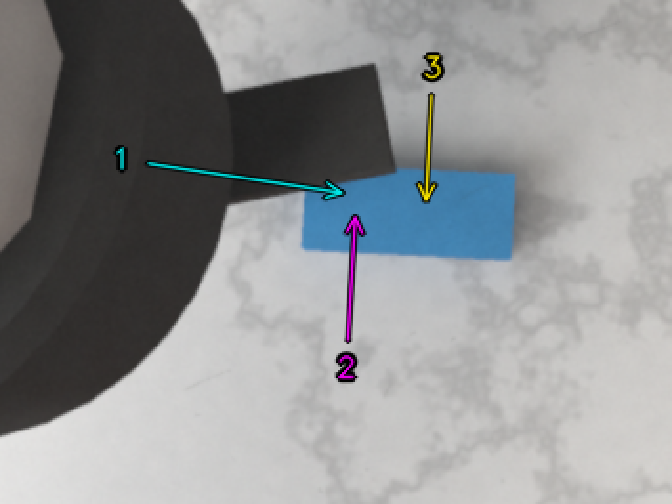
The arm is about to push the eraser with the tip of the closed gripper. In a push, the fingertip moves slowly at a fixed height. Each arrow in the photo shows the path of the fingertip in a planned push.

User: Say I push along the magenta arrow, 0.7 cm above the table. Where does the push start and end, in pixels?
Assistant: From [348, 340] to [355, 217]

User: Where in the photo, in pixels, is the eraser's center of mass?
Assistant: [409, 212]

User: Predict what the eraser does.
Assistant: It slides, and turns clockwise by about 25° (seen from above).
